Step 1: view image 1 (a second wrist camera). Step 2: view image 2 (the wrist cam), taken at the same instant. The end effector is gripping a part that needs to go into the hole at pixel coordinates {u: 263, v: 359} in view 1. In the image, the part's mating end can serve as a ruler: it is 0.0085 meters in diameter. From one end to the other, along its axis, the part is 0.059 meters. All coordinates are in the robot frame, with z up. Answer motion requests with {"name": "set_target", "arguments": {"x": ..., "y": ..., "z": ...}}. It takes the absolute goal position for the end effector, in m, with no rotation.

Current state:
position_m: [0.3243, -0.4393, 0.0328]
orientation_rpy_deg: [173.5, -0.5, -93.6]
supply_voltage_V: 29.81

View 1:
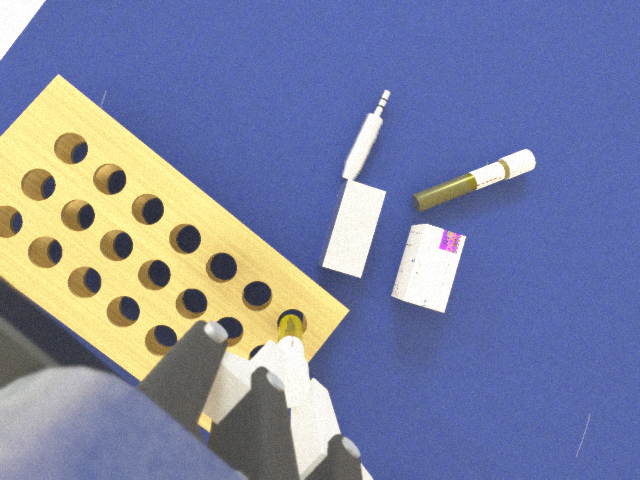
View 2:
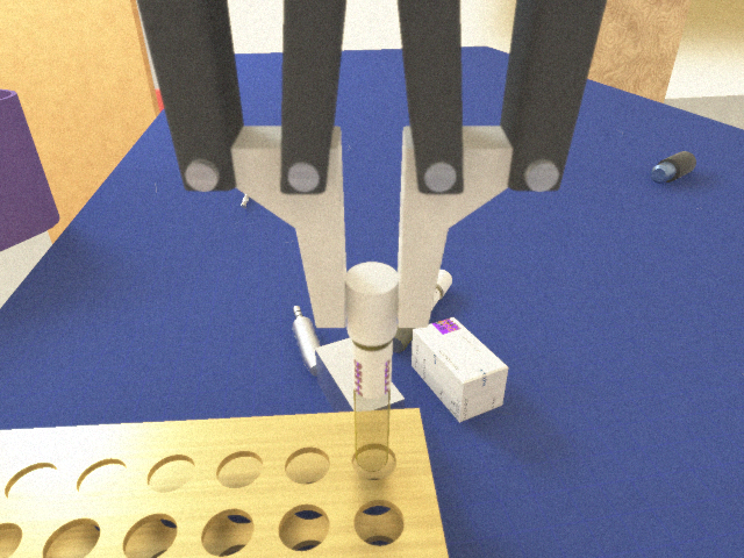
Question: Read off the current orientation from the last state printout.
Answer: [173.5, -0.5, -93.6]
